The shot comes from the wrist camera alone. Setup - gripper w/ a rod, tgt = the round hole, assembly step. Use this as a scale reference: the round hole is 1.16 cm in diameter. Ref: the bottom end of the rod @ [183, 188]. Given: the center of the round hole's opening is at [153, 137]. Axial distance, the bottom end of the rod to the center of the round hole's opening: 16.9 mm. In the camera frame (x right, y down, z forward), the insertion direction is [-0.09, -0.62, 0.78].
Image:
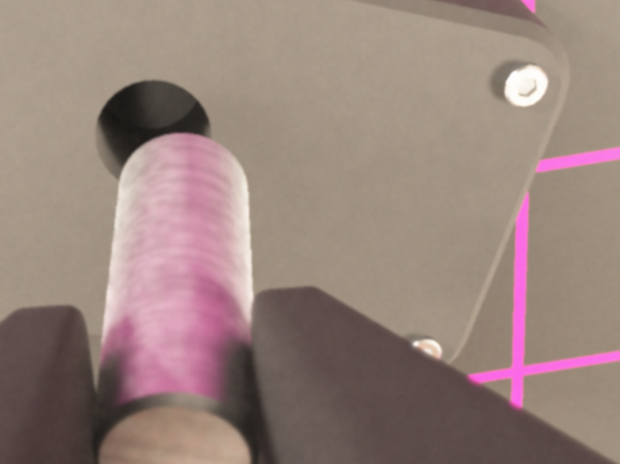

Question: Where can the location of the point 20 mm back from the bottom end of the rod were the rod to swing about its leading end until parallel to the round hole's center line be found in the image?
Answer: [196, 307]
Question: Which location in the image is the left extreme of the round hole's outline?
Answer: [95, 141]
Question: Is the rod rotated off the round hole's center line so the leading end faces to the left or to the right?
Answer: right
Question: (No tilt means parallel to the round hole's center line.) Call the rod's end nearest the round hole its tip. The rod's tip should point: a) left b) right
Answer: a
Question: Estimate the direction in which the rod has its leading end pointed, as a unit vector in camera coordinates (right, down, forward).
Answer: [-0.02, -0.69, 0.72]
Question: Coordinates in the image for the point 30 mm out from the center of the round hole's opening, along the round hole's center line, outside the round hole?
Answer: [163, 289]
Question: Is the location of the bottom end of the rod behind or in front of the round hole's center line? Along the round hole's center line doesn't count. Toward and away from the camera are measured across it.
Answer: in front
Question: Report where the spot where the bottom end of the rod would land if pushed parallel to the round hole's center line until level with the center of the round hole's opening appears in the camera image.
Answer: [175, 114]
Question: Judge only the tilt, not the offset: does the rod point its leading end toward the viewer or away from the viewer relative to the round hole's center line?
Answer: toward
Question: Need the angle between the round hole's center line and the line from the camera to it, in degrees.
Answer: 23
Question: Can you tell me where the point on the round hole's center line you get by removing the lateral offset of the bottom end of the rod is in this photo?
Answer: [158, 213]
